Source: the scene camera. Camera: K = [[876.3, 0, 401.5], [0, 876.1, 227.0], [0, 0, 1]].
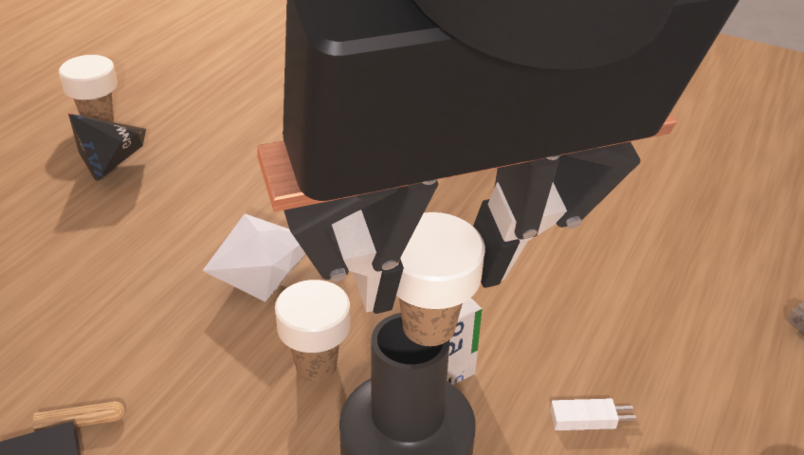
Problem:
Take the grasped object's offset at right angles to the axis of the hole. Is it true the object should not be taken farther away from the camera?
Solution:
Yes
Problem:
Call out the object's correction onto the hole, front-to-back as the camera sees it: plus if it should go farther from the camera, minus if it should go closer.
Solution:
-3 mm
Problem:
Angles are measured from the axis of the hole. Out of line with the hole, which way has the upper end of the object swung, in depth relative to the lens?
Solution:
Toward the lens
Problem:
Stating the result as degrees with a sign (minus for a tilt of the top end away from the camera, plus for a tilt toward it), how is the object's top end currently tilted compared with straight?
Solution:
+3°
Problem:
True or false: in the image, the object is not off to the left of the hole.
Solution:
True
